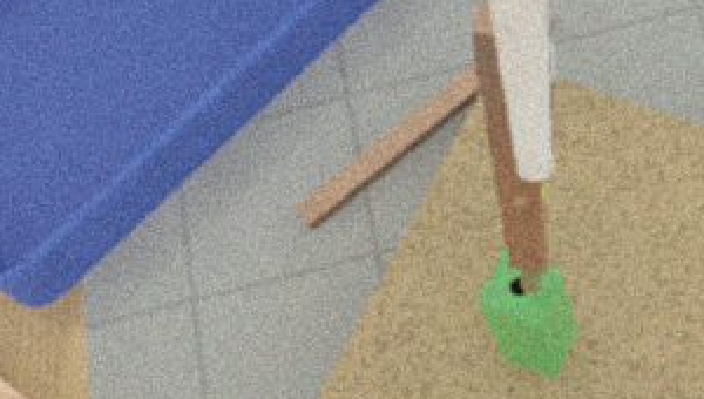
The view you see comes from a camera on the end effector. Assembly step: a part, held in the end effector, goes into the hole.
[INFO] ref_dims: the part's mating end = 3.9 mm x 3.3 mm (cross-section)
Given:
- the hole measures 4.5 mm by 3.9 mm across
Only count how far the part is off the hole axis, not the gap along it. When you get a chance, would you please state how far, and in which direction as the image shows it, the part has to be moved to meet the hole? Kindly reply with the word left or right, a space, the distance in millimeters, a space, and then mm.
left 2 mm
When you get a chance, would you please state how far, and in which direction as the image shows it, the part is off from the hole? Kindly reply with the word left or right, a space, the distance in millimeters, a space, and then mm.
right 2 mm
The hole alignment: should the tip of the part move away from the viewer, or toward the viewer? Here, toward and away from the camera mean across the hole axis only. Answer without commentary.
away
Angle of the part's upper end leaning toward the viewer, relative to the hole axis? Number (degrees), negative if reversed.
5
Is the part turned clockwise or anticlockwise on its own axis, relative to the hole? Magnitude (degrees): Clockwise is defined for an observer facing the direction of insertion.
Hard to tell from this view: probably between 5 degrees clockwise and 24 degrees anticlockwise. I'd look again from closer, or from another side.
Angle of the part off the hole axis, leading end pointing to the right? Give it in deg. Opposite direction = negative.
-4
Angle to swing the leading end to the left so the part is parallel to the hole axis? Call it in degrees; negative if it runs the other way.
-4
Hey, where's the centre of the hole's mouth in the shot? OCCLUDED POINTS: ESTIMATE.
[519, 286]
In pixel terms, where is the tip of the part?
[532, 286]
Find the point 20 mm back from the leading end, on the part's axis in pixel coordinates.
[527, 244]
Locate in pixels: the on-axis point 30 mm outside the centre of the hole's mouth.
[493, 211]
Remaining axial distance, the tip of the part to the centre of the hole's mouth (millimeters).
3 mm
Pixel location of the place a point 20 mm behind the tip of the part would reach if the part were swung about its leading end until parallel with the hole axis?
[516, 238]
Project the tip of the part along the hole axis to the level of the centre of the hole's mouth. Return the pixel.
[533, 292]
